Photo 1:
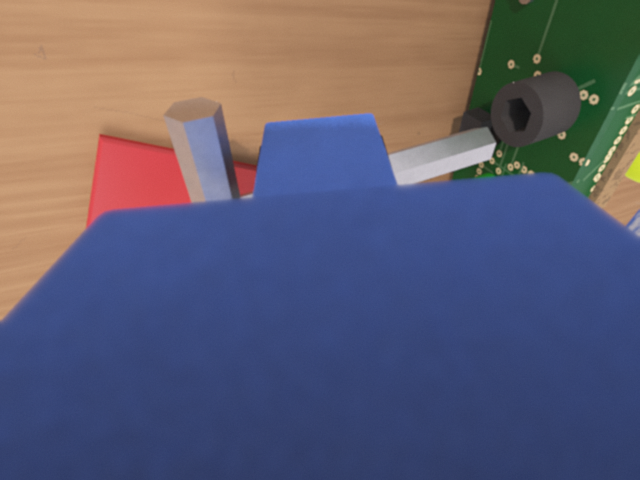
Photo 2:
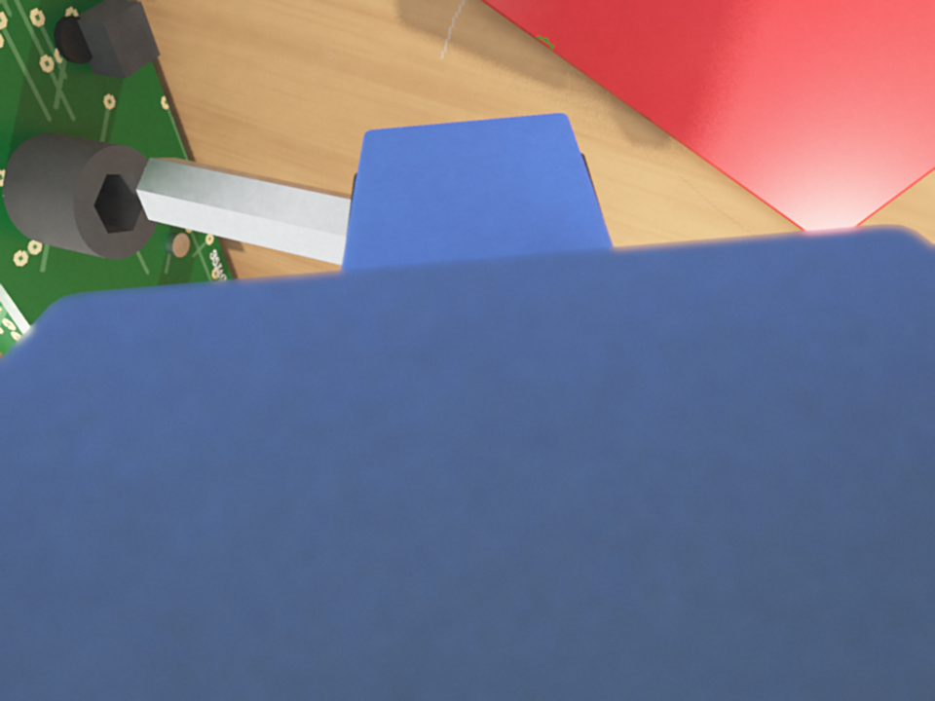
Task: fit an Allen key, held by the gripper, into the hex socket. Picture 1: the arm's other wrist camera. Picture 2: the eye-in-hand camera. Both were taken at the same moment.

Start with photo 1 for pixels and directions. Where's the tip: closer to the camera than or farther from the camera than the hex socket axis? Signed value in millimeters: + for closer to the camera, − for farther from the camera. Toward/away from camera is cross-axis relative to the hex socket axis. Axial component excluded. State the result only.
-2.0
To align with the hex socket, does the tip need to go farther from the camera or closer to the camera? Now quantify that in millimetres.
2.0 mm closer
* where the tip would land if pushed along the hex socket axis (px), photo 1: (511, 133)
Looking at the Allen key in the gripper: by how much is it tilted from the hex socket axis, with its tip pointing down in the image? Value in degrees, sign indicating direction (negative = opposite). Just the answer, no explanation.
1
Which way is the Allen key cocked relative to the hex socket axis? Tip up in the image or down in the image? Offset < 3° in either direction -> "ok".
ok
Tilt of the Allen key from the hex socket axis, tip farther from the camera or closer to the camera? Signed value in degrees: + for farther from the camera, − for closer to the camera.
1
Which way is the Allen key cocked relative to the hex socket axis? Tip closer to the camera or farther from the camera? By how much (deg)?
1° farther
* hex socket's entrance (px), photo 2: (120, 203)
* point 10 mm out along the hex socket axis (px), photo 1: (477, 127)
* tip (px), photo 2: (158, 187)
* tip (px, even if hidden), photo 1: (483, 143)
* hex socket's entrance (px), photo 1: (515, 115)
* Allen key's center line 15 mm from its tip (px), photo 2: (278, 214)
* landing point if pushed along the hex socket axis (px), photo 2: (102, 176)
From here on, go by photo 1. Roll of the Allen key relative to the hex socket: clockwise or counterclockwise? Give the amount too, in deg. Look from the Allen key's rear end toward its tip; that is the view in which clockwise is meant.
0°
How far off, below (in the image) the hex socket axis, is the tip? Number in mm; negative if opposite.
3.4
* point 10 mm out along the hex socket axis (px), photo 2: (192, 217)
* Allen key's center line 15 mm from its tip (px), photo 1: (424, 160)
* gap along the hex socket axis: 7.5 mm
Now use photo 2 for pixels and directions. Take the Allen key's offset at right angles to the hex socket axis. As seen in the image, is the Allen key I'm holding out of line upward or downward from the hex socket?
upward
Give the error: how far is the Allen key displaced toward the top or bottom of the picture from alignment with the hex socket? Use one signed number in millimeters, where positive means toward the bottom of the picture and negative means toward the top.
-2.6 mm
